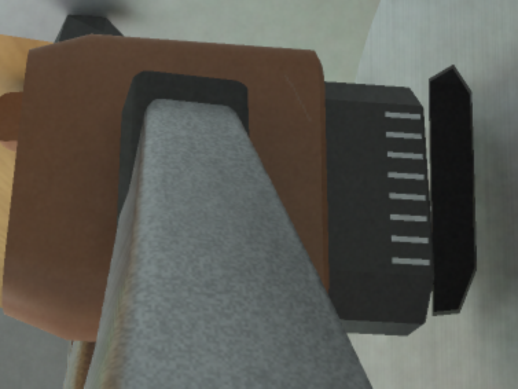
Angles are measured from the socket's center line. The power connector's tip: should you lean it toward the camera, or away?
away

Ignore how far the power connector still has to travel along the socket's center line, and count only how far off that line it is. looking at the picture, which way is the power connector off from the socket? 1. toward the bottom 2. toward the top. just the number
1

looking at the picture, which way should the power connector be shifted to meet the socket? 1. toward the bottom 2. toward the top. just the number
2

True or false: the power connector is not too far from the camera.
True

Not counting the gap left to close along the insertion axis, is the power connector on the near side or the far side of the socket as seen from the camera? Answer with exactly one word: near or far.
near
